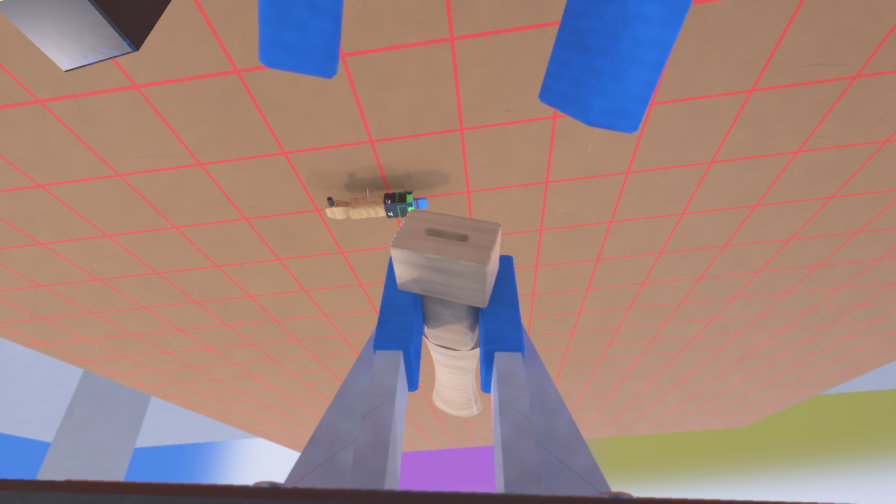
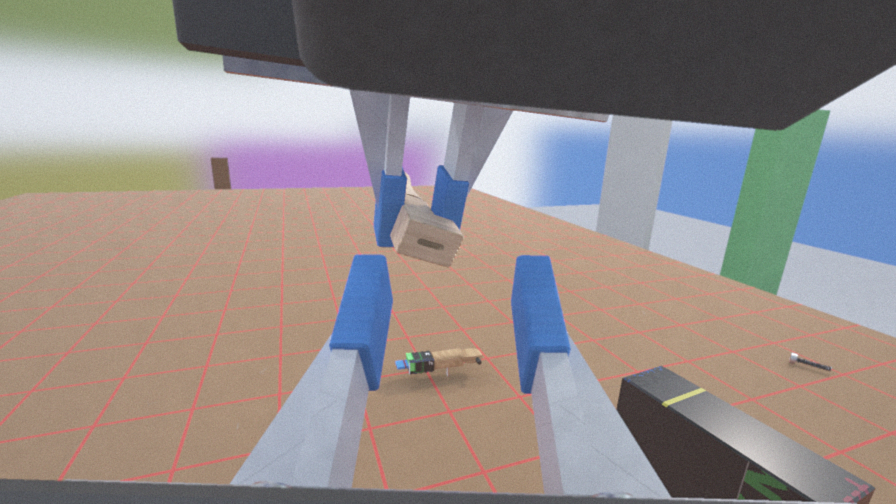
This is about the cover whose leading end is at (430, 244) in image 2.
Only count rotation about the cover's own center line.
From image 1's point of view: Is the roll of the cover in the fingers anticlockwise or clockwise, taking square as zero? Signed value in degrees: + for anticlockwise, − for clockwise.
-16
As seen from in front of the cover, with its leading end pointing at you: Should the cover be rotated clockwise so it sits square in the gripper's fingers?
No
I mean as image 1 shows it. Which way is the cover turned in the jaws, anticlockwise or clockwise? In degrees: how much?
16 deg clockwise
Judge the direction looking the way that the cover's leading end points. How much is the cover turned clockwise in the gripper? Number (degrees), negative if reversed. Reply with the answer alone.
-16
